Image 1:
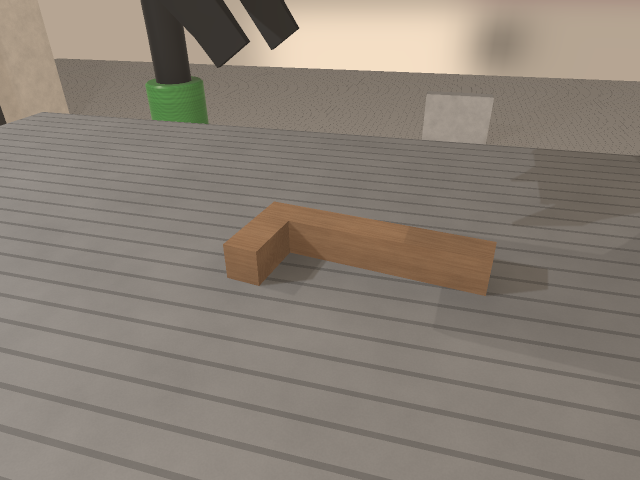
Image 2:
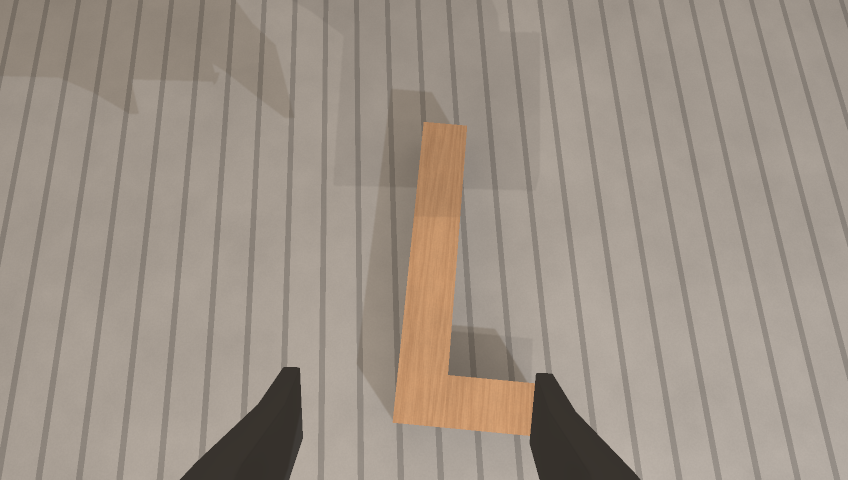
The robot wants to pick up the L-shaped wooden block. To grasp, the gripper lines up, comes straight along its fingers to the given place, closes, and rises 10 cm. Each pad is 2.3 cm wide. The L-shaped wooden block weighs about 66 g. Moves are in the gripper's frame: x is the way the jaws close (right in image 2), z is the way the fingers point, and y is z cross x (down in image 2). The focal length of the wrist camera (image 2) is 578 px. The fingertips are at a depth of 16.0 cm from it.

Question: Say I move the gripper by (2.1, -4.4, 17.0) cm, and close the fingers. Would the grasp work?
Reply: Yes.

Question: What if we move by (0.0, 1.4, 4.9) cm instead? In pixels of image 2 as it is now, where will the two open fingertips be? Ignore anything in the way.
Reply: (330, 361) and (505, 365)

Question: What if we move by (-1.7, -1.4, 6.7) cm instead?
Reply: (292, 272) and (460, 276)

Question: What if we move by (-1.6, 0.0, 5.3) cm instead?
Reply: (288, 320) and (464, 325)

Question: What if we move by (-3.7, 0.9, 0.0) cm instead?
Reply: (172, 428) and (399, 434)

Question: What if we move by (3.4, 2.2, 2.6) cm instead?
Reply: (422, 420) and (614, 425)

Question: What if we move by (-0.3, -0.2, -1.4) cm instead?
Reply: (278, 426) and (531, 432)

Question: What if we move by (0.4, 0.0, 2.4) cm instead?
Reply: (330, 361) and (532, 366)

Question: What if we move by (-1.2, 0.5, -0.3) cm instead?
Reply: (256, 423) and (489, 428)
